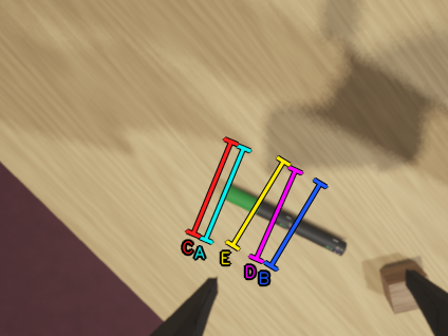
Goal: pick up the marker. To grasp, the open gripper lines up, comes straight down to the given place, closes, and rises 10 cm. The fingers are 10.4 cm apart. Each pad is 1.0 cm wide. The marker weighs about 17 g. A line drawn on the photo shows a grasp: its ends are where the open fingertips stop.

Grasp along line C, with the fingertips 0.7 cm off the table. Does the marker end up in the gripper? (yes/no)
no
